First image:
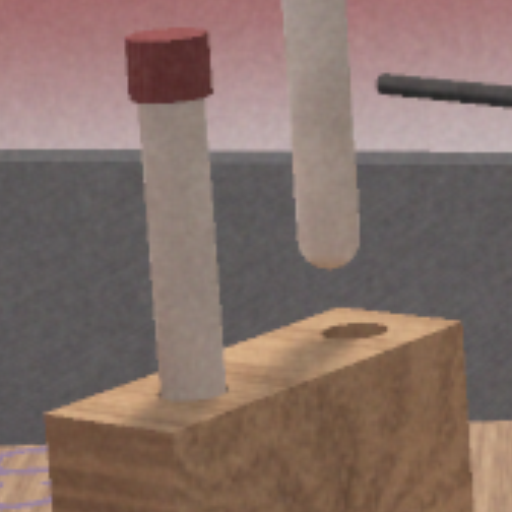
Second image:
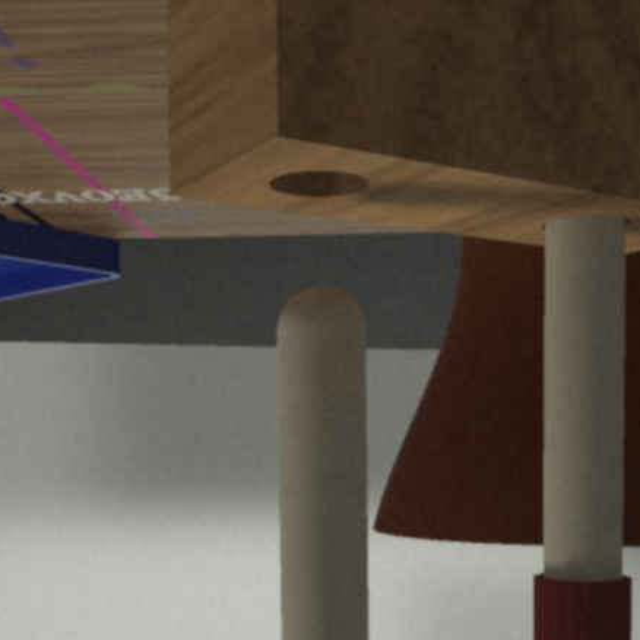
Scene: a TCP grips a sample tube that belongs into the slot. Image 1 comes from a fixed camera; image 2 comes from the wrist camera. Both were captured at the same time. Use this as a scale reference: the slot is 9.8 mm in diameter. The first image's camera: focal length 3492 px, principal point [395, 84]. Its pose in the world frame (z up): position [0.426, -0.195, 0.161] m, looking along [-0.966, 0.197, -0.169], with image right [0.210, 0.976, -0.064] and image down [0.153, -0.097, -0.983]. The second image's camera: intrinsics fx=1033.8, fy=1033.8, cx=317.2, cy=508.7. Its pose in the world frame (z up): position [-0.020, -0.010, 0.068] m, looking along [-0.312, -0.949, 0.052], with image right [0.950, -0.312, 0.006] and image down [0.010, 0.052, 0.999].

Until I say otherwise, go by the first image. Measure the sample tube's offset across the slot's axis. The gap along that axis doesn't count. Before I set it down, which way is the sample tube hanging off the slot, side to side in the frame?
Left
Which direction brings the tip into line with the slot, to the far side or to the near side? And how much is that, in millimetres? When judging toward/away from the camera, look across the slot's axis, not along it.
Near side, 0.3 mm
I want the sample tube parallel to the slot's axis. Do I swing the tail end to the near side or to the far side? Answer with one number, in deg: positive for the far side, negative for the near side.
0
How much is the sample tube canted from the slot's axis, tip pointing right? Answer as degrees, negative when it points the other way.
0
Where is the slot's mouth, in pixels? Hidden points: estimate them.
[354, 331]
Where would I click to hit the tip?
[330, 267]
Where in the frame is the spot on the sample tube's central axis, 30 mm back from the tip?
[317, 60]
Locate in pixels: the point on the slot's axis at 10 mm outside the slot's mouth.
[350, 262]
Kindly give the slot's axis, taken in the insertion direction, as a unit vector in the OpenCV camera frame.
[0.06, 0.98, 0.17]
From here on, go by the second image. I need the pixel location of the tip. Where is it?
[320, 287]
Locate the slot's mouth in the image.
[319, 184]
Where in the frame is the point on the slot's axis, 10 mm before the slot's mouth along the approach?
[319, 288]
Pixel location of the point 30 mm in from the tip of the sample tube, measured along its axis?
[324, 586]
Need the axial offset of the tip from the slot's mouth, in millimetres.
9.4 mm
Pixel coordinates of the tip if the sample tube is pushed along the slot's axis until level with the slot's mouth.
[320, 191]
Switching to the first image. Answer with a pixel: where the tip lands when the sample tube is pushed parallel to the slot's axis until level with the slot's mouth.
[335, 332]
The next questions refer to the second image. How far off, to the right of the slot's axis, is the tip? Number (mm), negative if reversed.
0.1
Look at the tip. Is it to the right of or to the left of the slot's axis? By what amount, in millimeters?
Right, 0.1 mm
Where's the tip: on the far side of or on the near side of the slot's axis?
Far side
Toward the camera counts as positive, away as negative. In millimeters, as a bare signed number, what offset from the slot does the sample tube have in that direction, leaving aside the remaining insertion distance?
-2.8
